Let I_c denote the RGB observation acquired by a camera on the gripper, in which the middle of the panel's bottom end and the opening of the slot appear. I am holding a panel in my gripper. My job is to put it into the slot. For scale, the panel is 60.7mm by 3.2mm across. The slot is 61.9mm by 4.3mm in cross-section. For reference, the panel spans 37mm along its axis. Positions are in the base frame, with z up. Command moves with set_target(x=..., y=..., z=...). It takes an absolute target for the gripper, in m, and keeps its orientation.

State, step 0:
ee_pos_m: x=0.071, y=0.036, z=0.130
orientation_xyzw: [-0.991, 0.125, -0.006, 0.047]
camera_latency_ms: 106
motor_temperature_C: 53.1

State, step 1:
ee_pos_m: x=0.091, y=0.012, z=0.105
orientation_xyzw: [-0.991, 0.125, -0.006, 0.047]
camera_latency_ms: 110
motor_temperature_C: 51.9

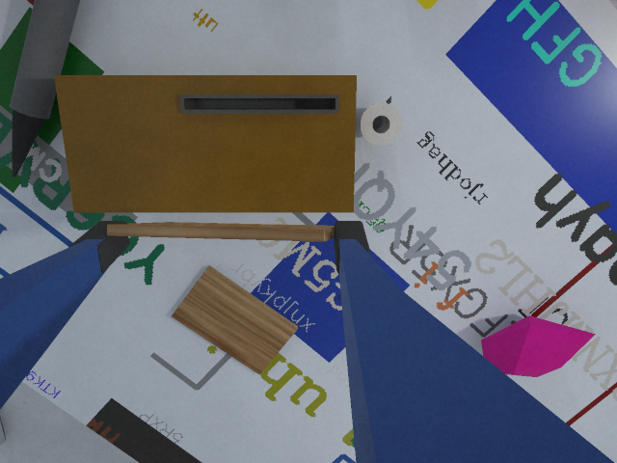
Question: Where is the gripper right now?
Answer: x=0.091, y=0.012, z=0.105
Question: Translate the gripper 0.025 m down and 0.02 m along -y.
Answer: set_target(x=0.091, y=-0.008, z=0.080)
